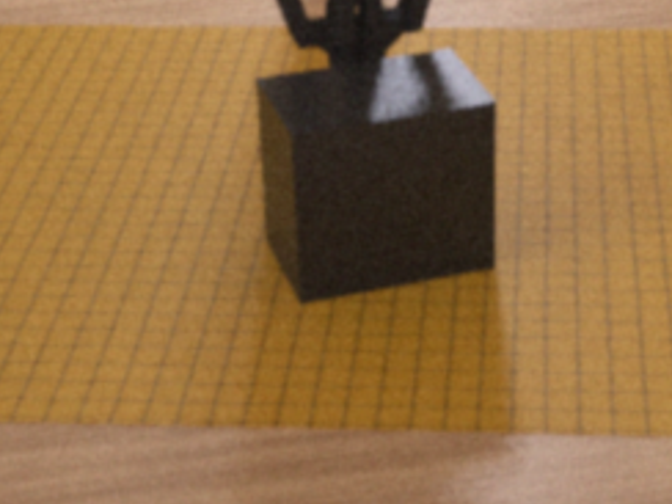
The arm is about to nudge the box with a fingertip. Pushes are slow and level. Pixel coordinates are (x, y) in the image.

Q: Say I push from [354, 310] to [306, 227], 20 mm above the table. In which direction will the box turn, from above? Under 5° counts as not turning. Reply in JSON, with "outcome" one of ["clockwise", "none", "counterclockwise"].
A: {"outcome": "clockwise"}
